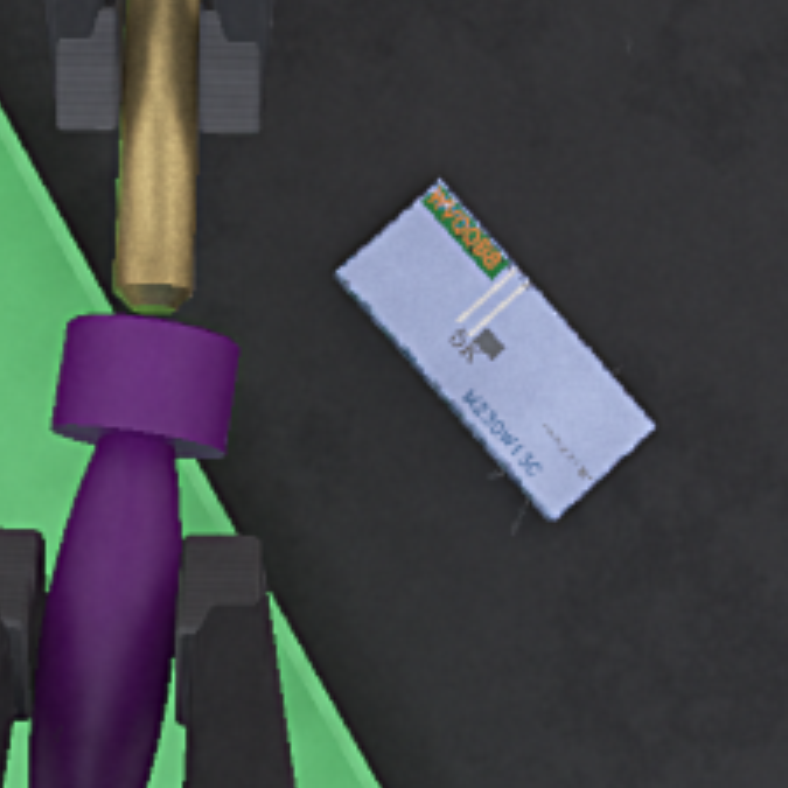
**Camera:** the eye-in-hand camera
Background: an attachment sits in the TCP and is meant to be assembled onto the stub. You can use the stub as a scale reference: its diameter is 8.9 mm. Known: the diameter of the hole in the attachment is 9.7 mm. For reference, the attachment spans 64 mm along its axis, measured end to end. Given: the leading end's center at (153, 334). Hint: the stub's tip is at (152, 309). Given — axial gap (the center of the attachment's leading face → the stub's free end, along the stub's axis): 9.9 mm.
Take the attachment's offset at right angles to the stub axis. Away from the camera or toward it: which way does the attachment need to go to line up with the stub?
away

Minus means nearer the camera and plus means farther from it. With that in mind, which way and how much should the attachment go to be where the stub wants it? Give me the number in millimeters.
+35.7 mm

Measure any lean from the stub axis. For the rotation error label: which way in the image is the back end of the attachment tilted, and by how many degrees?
Left, 6.6°

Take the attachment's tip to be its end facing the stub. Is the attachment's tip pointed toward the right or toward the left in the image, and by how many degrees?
Toward the right, 6.6°

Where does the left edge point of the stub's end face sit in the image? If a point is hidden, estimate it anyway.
(130, 308)

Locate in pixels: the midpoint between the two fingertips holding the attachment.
(113, 579)

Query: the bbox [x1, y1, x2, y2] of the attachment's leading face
[67, 312, 239, 355]

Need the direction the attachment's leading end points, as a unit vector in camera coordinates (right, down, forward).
[0.14, -0.98, 0.17]

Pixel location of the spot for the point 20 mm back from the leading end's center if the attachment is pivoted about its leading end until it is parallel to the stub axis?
(146, 561)

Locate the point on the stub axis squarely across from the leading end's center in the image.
(149, 397)

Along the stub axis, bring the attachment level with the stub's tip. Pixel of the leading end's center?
(157, 226)
